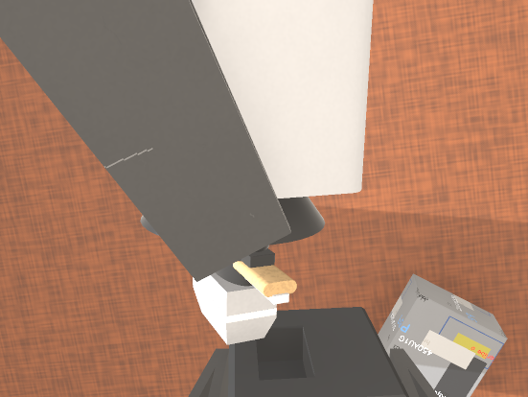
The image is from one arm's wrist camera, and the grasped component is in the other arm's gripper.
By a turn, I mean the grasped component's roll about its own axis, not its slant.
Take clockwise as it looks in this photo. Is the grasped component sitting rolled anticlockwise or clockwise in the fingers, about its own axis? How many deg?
Anticlockwise, 21 deg
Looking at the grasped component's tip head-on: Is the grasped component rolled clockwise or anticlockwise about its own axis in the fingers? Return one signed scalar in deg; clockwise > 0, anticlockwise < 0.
21
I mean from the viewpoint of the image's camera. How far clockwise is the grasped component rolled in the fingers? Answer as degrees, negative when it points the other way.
-21
